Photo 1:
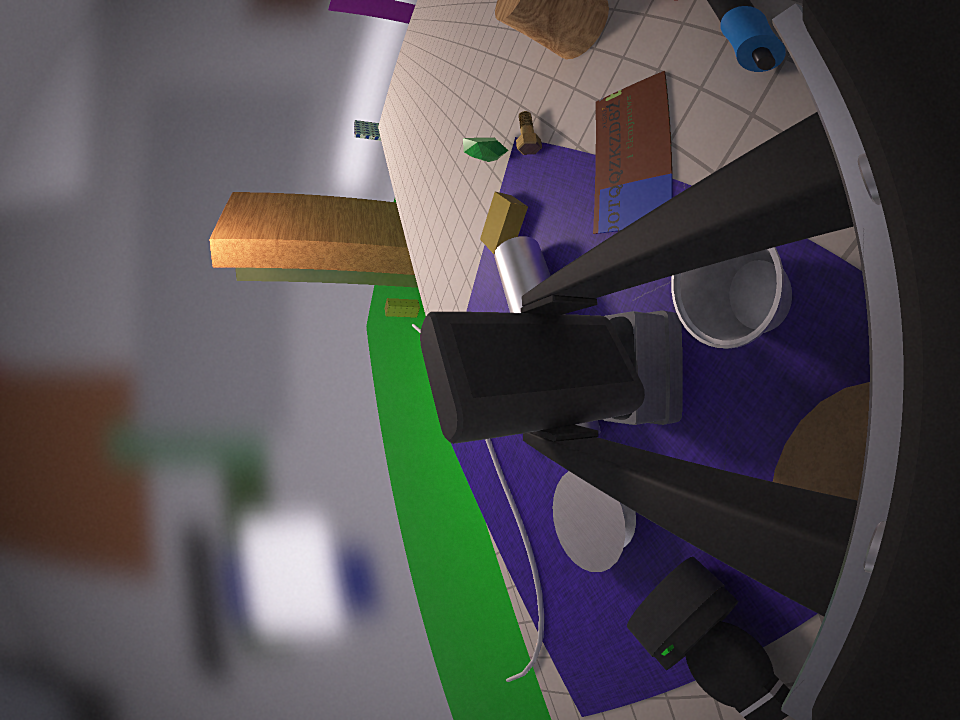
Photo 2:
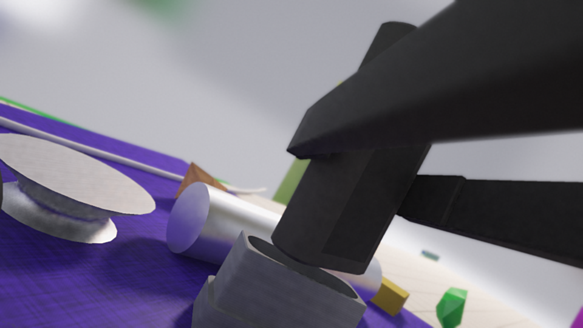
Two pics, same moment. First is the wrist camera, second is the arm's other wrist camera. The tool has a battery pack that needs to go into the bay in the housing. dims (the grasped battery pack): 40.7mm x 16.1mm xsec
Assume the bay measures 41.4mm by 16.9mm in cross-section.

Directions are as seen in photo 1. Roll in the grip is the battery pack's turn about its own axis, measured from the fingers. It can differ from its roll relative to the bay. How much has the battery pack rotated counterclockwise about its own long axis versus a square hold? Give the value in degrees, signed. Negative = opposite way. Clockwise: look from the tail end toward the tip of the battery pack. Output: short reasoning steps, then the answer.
Across its tip, its midline runs from (595, 323) to (636, 407)
Square in the fingers, that would run from (612, 313) to (617, 412)
So it's rolled about 32° counterclockwise
Final answer: +32
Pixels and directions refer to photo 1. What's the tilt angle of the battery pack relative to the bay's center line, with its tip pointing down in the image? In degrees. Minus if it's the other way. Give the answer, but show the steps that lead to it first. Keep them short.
Tip at (615, 363)
50 mm back along its center line: (504, 370)
If it were straight, that would be at (504, 363)
The difference has a component of 6.9 px down in the image
At about 3.21 px/mm, that's 6.9 / 3.21 = 2.1 mm
Its tail end leans asin(2.1 / 50) = 2° that way, so its tip points up in the image
Final answer: -2
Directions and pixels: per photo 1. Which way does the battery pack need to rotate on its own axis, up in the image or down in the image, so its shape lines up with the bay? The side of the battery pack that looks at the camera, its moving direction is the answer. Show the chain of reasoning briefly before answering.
Across its tip, its midline runs from (595, 323) to (636, 407)
Matched to the bay, that would run from (612, 313) to (617, 412)
So it's rolled about 32° up in the image
Final answer: Down
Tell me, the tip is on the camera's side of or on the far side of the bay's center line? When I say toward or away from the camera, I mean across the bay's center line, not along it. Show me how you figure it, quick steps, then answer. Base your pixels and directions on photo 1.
Photo 1: tip at (615, 363), bay at (618, 368)
Photo 2: tip at (318, 258), bay at (303, 266)
Let g be the gap along the axis, d the offset away from photo 1's camera, and s the offset downward in photo 1
s ≈ -1.9 mm
In photo 1 it looks 1.2 mm out along the axis: 0.68 g + 0.73 d + 0.01 s = 1.2
In photo 2 it looks 4.6 mm out along the axis: 0.97 g + 0.21 d - 0.08 s = 4.6
Solving: g = 5.3 mm, d = -3.3 mm
Final answer: Camera's side
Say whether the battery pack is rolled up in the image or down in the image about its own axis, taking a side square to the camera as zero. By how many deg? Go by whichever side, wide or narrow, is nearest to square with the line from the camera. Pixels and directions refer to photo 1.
Up, 30°
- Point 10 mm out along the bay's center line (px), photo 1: (601, 368)
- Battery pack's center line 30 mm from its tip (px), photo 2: (362, 175)
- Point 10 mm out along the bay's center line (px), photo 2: (318, 240)
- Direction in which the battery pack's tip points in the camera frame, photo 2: [-0.46, 0.89, 0.03]
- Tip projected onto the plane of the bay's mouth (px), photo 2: (310, 273)
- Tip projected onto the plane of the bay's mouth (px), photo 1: (624, 363)
